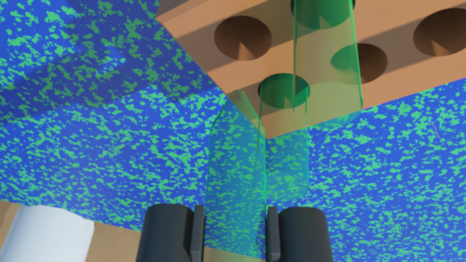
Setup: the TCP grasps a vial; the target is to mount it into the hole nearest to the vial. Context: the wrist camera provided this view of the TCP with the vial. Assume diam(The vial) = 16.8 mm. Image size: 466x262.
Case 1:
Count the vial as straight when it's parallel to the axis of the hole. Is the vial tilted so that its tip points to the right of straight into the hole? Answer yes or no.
no
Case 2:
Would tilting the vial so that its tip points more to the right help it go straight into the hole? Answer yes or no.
yes
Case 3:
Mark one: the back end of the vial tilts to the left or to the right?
right
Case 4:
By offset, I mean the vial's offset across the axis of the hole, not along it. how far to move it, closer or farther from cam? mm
closer, 11.6 mm
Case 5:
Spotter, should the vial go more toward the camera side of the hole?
Yes
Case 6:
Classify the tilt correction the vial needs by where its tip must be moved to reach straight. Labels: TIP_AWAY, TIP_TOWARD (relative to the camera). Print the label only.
TIP_AWAY
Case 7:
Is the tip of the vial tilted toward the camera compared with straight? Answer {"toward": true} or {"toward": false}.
{"toward": true}
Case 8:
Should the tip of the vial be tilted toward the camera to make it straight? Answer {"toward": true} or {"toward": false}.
{"toward": false}
